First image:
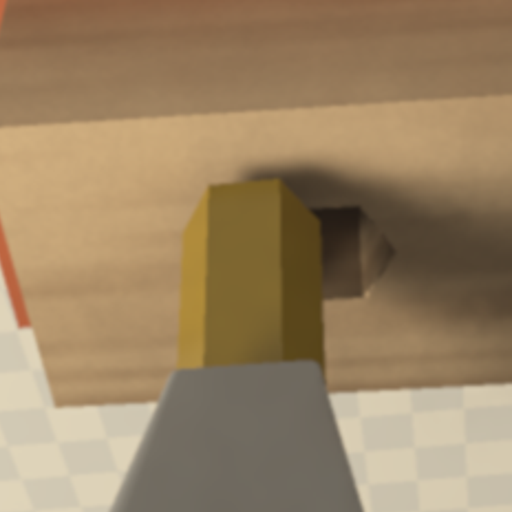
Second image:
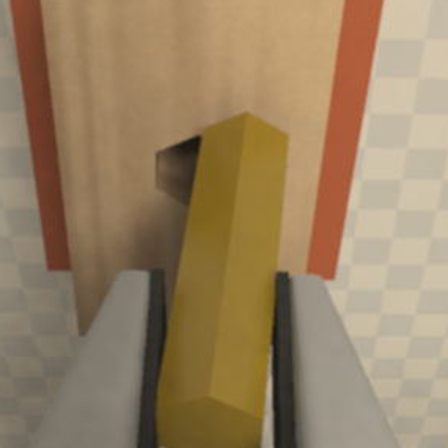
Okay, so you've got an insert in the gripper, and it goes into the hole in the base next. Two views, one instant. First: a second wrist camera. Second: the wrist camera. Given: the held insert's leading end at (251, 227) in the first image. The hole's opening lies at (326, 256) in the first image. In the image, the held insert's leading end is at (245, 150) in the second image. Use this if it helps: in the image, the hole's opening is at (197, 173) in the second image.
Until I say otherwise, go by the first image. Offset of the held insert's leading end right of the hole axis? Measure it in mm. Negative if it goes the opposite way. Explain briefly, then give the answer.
Leading end at (251, 227), hole at (326, 256)
Gap along the axis ≈ 2.7 mm
Pushed straight in, it lands at (251, 208)
Its miss has a component of 75.4 px left
Scale that way ≈ 10.86 px/mm
Offset = 75.4 / 10.86 = 6.9 mm
So: -6.9
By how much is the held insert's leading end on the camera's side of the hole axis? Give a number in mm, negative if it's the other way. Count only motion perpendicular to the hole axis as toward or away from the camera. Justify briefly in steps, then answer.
The first image: leading end at (251, 227), hole at (326, 256)
The second image: leading end at (245, 150), hole at (197, 173)
Let g be the gap along the axis, d the offset away from the first image's camera, and s the offset to the right in the first image
s ≈ -6.9 mm
In the first image it looks -2.8 mm out along the axis: 0.64 g + 0.77 d + 0.03 s = -2.8
In the second image it looks 6.0 mm across the axis (right is positive): -1.0 d - 0.06 s = 6.0
Solving: g = 2.7 mm, d = -5.6 mm
So: 5.6
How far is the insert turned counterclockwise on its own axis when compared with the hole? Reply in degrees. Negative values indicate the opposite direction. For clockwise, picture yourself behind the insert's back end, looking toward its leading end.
1
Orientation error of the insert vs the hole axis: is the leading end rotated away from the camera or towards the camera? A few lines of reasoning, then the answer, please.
If it were straight, the insert would be seen about 39° from end-on
It's seen about 44° from end-on
Its back end leans 44 - 39 = 5° away from the camera, so its leading end points towards the camera
So: Towards
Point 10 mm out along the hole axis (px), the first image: (328, 329)
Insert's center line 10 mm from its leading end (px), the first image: (250, 309)
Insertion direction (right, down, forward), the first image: [0.00, -0.76, 0.65]
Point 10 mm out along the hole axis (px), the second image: (194, 226)
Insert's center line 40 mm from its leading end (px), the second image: (212, 405)
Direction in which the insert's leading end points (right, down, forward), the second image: [0.09, -0.76, 0.64]
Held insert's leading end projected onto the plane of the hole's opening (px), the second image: (245, 137)
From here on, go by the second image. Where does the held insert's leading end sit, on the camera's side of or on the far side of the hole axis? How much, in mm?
Camera's side, 6.4 mm
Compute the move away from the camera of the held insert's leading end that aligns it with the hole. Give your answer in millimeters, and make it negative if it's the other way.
6.4
